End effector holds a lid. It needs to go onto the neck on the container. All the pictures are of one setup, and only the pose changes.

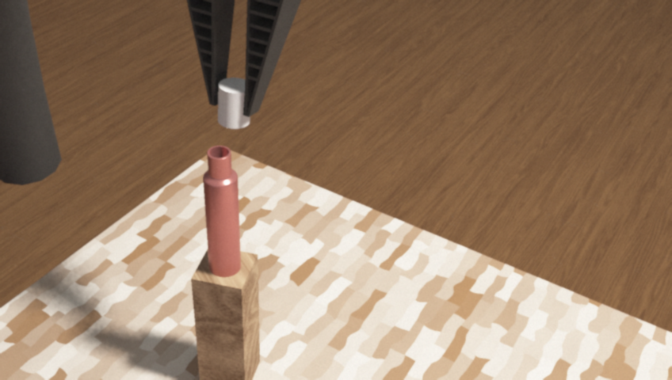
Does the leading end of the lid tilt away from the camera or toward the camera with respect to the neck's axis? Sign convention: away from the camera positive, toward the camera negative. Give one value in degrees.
-2
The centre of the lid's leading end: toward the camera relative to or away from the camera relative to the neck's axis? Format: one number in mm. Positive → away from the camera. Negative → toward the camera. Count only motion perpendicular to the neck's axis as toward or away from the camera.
16.2
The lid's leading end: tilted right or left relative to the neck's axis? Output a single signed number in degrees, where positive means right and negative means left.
-4
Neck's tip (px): (219, 152)

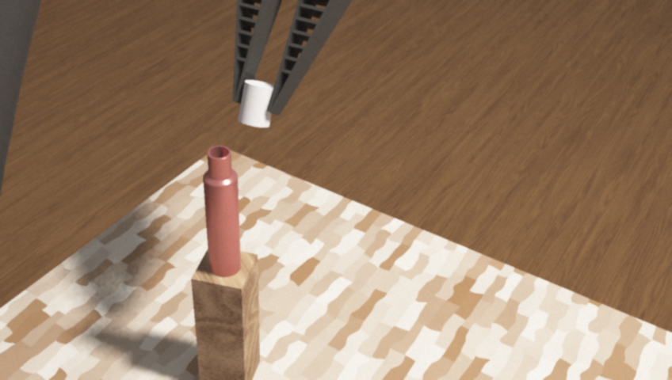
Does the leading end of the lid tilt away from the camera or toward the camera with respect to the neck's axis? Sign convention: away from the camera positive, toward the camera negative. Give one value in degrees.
-21
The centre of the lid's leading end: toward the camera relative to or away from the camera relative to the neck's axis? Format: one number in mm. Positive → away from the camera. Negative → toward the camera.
15.5
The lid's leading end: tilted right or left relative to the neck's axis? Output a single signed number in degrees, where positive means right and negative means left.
-12
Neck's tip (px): (219, 152)

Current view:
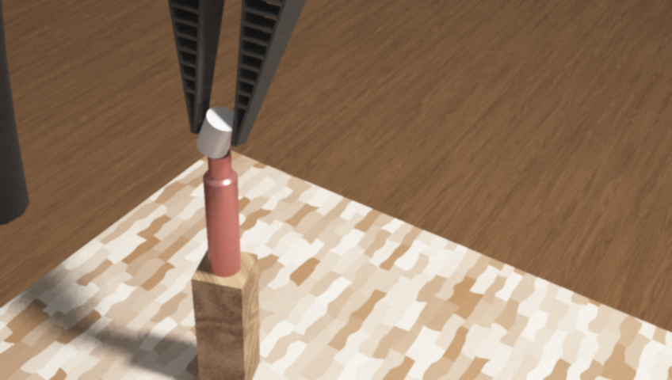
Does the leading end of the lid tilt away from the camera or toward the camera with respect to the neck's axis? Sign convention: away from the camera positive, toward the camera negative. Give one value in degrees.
12
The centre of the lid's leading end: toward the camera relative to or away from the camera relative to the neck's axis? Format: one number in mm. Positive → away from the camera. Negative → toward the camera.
1.2
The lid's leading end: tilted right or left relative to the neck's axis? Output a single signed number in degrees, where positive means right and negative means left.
-17
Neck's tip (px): (219, 152)

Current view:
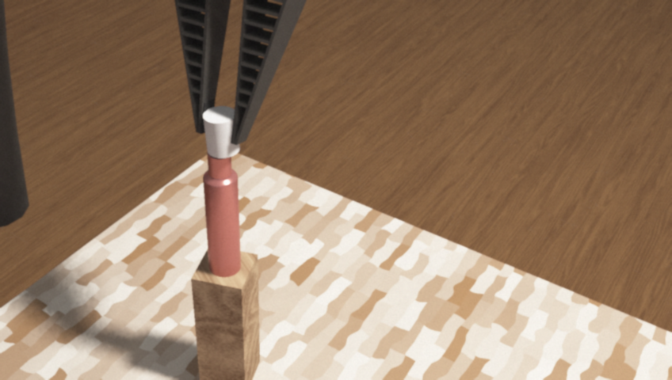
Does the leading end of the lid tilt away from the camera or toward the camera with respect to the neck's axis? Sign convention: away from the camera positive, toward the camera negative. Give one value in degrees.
-2
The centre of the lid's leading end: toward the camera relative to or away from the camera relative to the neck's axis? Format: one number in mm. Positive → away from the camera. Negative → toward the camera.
-2.0
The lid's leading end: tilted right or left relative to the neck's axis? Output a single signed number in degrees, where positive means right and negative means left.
3
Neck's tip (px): (219, 152)

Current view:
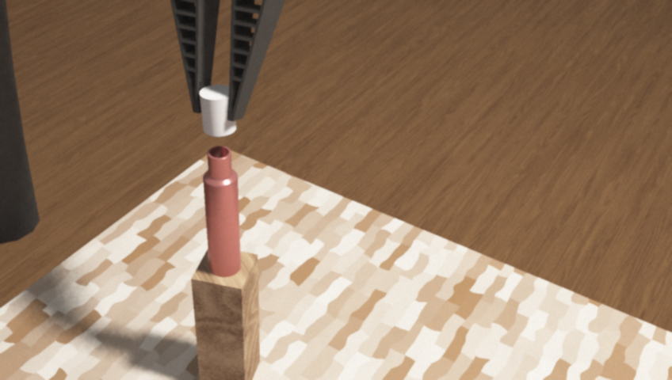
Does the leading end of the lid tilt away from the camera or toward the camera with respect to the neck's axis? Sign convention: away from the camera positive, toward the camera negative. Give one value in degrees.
-5
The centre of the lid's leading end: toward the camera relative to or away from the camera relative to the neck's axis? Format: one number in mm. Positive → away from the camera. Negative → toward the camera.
4.8
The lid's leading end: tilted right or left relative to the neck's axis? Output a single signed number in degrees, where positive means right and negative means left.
2
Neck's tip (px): (219, 152)

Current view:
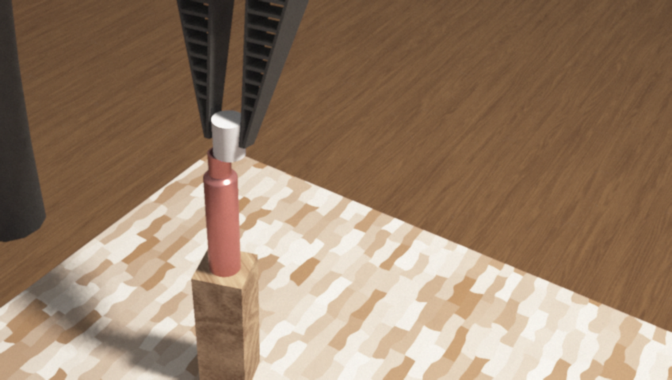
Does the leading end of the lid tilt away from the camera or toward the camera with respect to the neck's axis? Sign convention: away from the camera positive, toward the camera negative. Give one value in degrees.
0
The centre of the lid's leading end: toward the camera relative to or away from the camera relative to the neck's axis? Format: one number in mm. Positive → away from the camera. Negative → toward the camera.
-2.1
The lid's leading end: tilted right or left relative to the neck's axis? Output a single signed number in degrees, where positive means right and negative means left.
0
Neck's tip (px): (219, 152)

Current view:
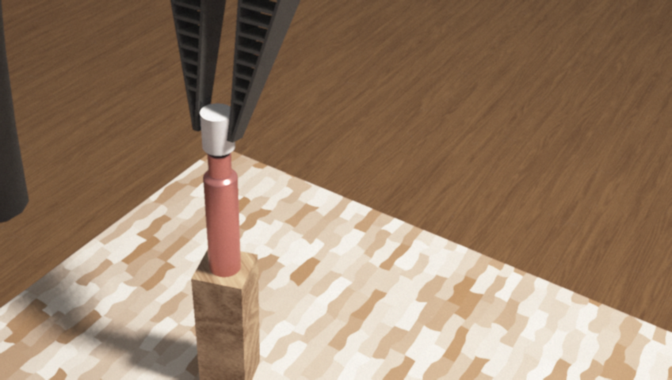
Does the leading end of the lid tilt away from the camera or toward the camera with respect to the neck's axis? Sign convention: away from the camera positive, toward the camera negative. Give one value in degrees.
0
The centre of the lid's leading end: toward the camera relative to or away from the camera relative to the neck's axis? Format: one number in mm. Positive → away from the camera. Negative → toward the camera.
0.0
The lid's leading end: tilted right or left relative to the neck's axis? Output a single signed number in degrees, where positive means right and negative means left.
0
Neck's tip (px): (219, 152)

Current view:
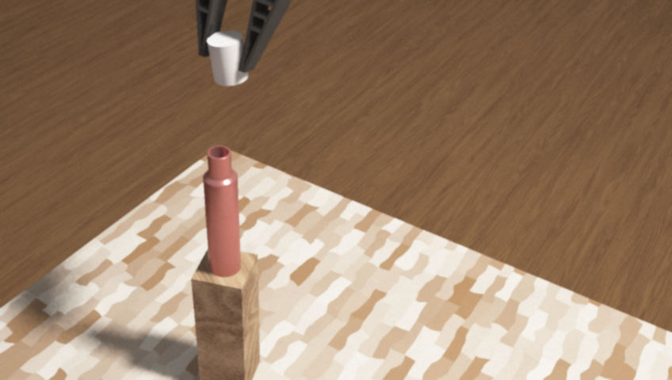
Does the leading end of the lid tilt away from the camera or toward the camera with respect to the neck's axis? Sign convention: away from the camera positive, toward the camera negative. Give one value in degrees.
-2
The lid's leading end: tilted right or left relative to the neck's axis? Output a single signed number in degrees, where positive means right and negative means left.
7
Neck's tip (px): (219, 152)
